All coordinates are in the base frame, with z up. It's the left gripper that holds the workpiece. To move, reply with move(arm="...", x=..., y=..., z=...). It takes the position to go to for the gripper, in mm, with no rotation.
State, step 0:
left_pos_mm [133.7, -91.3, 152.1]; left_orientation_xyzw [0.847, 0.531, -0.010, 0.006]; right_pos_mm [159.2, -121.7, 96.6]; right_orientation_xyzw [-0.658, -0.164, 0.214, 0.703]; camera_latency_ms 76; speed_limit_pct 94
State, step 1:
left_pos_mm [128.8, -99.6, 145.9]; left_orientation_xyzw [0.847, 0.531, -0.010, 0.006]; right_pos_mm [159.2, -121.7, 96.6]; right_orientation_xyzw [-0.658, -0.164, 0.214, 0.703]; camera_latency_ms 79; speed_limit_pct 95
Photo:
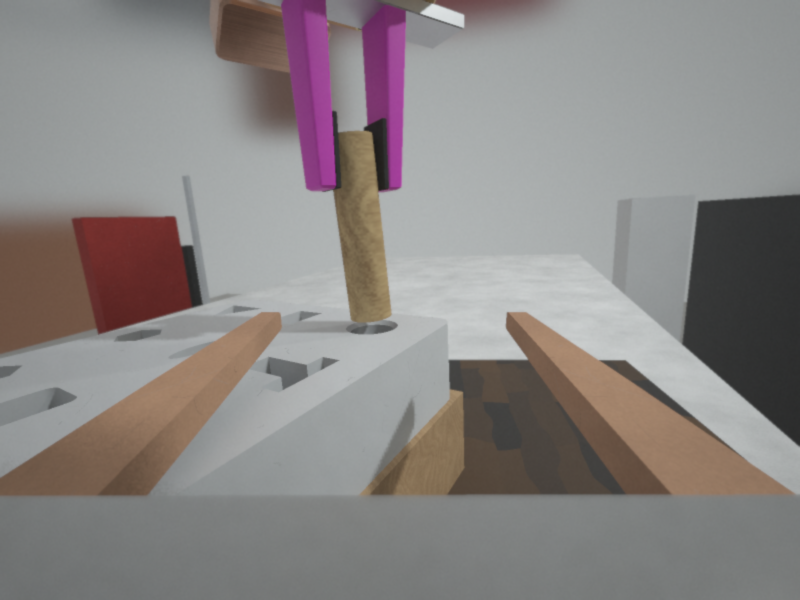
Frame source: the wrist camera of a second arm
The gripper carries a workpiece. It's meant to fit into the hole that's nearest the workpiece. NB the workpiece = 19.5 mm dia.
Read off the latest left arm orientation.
[0.847, 0.531, -0.010, 0.006]
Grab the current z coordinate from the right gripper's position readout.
96.6
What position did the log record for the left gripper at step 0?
[133.7, -91.3, 152.1]
